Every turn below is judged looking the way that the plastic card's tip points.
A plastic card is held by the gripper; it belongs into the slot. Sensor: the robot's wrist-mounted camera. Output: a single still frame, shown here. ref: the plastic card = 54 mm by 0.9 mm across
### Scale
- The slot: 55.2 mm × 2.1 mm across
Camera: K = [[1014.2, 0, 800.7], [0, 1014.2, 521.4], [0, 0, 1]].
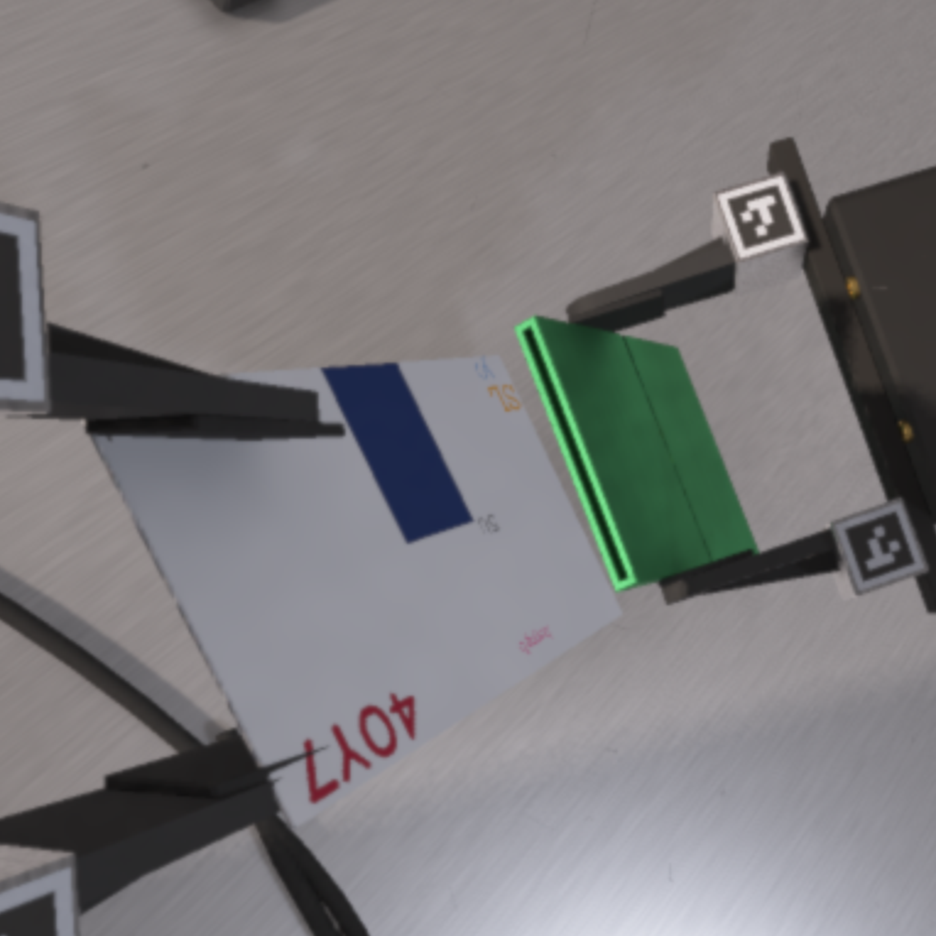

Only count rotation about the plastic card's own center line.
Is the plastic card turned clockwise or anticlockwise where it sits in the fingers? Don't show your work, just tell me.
anticlockwise
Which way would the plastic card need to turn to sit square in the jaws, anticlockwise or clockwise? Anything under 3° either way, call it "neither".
clockwise
